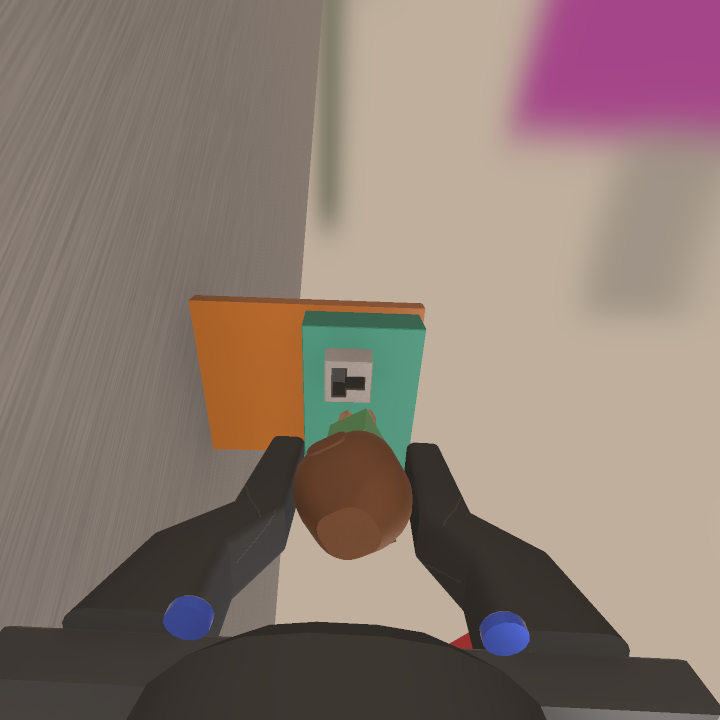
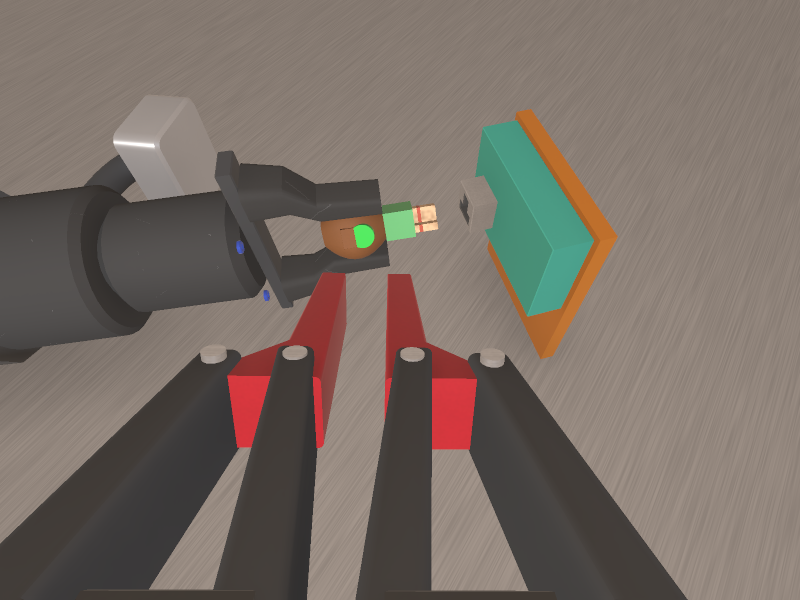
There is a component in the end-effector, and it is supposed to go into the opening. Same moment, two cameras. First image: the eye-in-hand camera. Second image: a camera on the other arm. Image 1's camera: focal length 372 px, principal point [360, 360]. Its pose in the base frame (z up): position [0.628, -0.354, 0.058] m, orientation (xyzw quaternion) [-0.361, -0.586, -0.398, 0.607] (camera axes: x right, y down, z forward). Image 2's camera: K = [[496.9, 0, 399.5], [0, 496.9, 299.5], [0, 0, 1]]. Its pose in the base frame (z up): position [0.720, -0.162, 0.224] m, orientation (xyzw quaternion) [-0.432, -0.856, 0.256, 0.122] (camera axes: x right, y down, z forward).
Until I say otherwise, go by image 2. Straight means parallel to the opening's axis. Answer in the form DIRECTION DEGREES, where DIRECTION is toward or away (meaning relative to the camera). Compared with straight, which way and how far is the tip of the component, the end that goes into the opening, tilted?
toward 9.6
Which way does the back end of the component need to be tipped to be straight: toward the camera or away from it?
The back end needs to be tipped toward the camera.
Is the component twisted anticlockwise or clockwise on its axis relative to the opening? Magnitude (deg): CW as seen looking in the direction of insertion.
31.0 deg anticlockwise
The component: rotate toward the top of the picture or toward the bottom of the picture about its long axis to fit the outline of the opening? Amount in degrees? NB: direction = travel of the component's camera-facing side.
31.0 deg down
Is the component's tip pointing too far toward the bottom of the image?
Yes
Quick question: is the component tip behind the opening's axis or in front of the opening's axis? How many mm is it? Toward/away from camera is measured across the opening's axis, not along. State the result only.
6 mm in front
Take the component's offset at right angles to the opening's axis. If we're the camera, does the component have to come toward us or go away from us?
away from us
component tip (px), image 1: [360, 419]
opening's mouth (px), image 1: [348, 383]
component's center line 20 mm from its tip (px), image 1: [356, 453]
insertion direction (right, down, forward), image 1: [-0.03, -0.46, 0.89]
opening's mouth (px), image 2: [465, 207]
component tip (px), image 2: [435, 214]
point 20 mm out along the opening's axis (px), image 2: [421, 216]
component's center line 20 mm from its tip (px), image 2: [389, 222]
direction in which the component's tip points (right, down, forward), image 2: [0.99, -0.15, -0.02]
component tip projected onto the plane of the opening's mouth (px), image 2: [469, 207]
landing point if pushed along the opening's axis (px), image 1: [358, 393]
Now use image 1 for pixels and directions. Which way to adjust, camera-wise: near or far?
Near.
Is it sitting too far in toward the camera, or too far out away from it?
Too far out away from it
